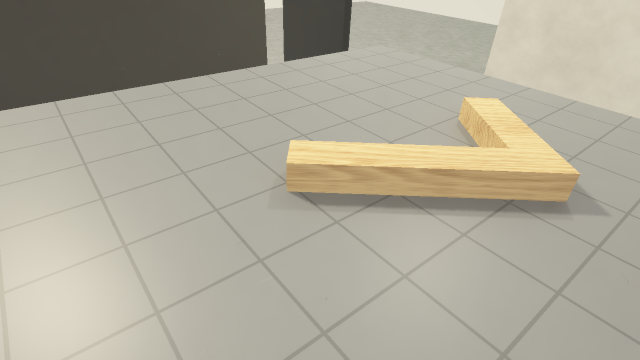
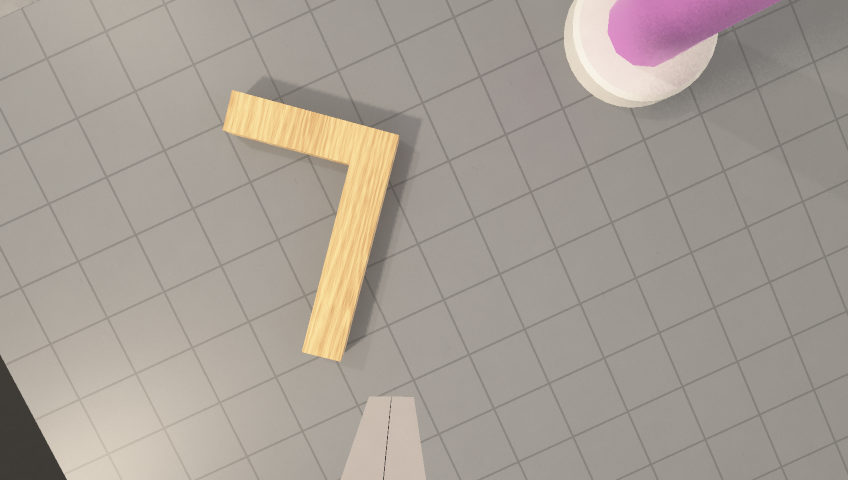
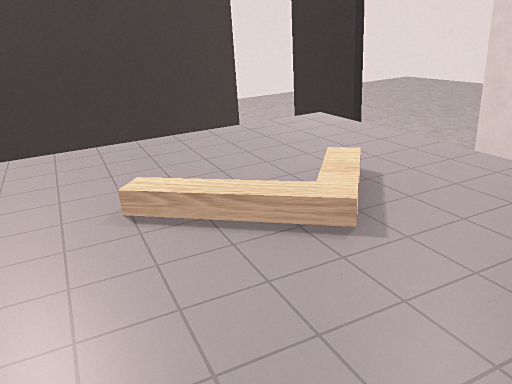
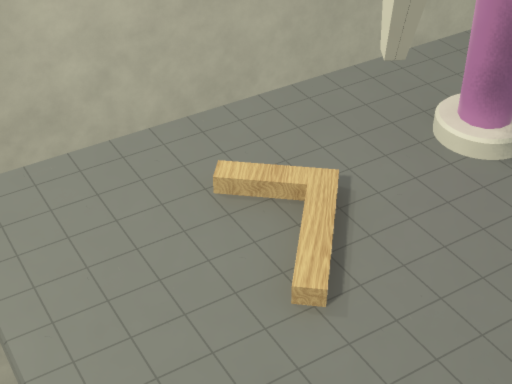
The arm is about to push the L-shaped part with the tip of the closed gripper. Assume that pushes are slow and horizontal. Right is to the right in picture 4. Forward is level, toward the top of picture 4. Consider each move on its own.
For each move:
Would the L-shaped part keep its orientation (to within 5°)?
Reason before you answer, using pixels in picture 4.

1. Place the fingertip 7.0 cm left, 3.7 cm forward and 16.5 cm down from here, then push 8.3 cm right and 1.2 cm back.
Center of mass: (296, 211)
Path: (273, 228) to (382, 237)
Looking along the push, its line passes 2.4 cm right of the center of mass.
Pushing on the right turns it counterclockwise.
Answer: No

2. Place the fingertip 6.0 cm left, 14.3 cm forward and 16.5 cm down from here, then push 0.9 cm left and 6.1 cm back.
Center of mass: (296, 211)
Path: (282, 151) to (273, 192)
Looking along the push, its line passes 2.1 cm right of the center of mass.
Pushing on the right turns it counterclockwise.
Answer: No

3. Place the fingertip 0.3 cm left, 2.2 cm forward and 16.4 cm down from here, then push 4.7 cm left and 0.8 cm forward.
Center of mass: (296, 211)
Path: (362, 239) to (298, 233)
Looking along the push, its line passes 2.8 cm left of the center of mass.
Pushing on the left turns it clockwise.
Answer: No

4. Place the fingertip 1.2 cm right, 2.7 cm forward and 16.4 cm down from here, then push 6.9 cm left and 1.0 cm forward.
Center of mass: (296, 211)
Path: (381, 234) to (290, 226)
Looking along the push, its line passes 2.1 cm left of the center of mass.
Pushing on the left turns it clockwise.
Answer: No

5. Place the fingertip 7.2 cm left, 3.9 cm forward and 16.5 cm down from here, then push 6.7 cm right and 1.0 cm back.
Center of mass: (296, 211)
Path: (270, 225) to (358, 233)
Looking along the push, its line passes 2.1 cm right of the center of mass.
Pushing on the right turns it counterclockwise.
Answer: No

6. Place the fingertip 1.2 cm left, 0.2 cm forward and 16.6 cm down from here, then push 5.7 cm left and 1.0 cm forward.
Center of mass: (296, 211)
Path: (352, 259) to (274, 251)
Looking along the push, its line passes 4.9 cm left of the center of mass.
Pushing on the left turns it clockwise.
Answer: No
